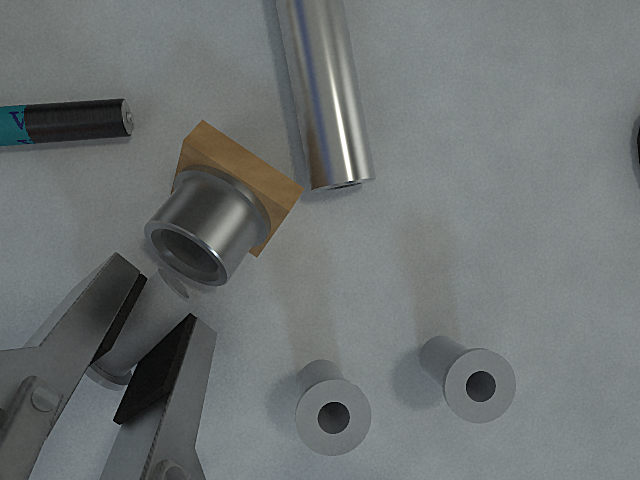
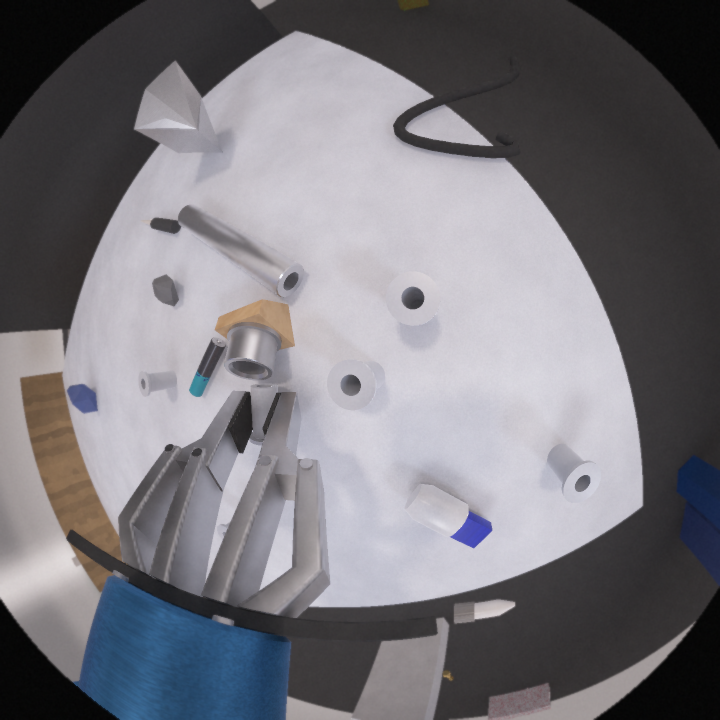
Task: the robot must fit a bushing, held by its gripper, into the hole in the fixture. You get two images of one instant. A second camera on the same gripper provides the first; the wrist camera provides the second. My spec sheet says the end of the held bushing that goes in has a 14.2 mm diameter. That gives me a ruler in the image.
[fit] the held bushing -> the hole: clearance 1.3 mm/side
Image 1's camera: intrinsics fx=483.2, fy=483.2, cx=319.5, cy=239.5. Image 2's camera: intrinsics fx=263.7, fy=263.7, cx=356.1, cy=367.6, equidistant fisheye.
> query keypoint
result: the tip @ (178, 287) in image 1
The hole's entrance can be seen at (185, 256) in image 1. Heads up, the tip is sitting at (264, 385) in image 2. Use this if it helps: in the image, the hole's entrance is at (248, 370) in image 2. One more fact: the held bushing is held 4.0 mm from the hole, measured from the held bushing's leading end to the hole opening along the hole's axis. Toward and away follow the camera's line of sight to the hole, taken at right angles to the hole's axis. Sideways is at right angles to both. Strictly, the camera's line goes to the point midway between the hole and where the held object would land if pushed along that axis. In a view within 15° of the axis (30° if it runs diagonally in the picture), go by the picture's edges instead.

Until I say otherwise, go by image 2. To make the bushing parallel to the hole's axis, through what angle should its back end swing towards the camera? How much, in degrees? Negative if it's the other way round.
31

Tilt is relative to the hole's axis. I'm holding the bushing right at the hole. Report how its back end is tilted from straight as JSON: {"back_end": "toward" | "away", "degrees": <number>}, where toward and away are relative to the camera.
{"back_end": "away", "degrees": 31}

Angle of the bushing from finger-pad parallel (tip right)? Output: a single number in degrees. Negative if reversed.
2

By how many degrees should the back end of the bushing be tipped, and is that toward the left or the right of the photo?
11°, toward the left.

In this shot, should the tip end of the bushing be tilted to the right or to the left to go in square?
It should be tilted to the right.

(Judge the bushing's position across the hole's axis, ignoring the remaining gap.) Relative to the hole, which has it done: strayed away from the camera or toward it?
away

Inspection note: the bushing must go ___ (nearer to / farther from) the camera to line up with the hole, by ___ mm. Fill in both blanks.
Nearer to, 6.4 mm
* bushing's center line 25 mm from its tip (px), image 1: (108, 353)
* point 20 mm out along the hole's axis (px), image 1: (136, 321)
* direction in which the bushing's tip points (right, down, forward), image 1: [0.72, -0.69, 0.07]
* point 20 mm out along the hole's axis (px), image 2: (241, 410)
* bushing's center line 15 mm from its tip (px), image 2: (265, 414)
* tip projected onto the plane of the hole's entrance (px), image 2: (265, 378)
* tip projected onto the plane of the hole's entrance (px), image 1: (186, 275)

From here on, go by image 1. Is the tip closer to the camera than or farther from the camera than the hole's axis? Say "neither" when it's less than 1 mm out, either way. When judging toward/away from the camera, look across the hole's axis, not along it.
farther

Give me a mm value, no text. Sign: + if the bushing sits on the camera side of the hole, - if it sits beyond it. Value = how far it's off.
-10.8

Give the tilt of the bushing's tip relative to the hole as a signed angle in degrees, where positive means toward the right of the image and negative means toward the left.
+10°
